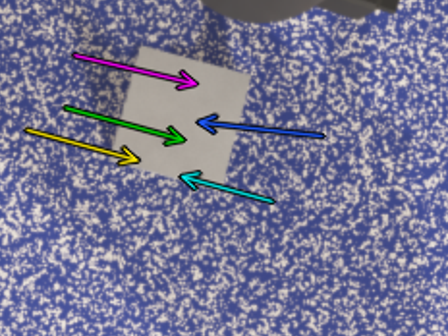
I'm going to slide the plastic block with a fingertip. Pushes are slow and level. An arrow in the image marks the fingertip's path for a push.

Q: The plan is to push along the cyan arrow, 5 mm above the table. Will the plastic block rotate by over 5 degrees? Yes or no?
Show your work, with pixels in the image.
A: The push goes from (272, 201) to (182, 176).
In the image, it goes mostly left.
The center of mass is at (176, 120).
The push's line passes below the center of mass.
Pushing left, below the center of mass, turns it clockwise.
Answer: Yes
